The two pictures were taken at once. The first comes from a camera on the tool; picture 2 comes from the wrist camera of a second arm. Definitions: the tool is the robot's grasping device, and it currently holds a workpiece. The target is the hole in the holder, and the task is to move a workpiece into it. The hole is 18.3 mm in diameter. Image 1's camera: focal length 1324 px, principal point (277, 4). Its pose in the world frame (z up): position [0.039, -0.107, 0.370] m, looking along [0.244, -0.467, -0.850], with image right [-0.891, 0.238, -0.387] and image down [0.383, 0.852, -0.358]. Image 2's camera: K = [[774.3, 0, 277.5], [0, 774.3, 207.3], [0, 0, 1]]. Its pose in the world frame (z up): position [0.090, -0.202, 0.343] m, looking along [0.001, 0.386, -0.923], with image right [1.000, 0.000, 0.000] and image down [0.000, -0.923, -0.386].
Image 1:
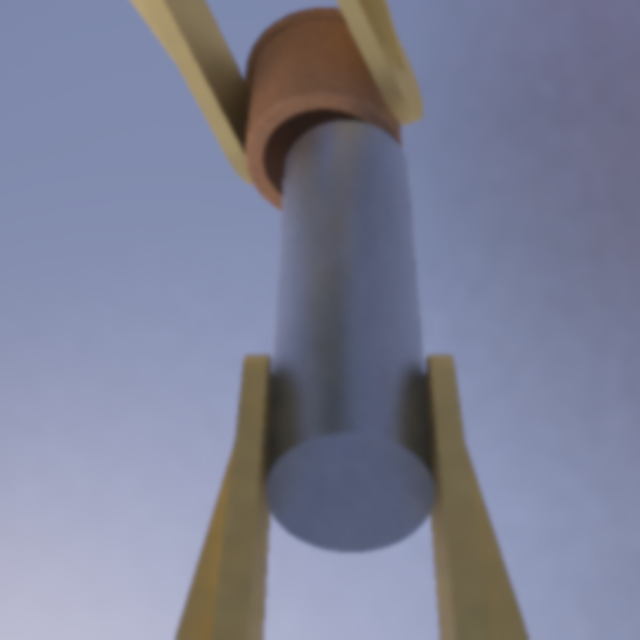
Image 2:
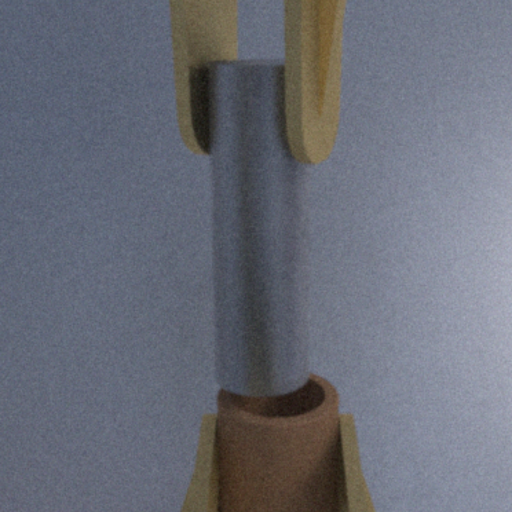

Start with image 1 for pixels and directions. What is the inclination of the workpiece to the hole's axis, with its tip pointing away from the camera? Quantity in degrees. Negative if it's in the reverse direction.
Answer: 0.0
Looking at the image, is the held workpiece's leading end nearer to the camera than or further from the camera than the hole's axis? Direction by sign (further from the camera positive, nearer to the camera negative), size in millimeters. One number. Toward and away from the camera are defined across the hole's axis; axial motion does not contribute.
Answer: -0.3
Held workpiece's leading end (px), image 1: (346, 172)
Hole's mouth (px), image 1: (323, 160)
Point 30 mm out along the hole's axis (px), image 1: (321, 293)
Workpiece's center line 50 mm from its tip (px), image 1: (349, 430)
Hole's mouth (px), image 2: (278, 393)
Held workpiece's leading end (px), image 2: (261, 374)
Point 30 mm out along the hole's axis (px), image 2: (278, 244)
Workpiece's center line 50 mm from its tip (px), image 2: (260, 114)
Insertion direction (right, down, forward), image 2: [0.00, 0.97, 0.24]
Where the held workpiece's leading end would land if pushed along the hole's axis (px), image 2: (261, 390)
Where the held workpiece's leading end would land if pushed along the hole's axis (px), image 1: (346, 158)
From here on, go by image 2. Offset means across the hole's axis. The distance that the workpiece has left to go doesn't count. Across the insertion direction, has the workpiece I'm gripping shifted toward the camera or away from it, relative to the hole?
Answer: It has shifted away from the camera.
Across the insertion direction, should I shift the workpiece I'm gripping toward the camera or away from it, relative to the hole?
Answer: I should shift it toward the camera.
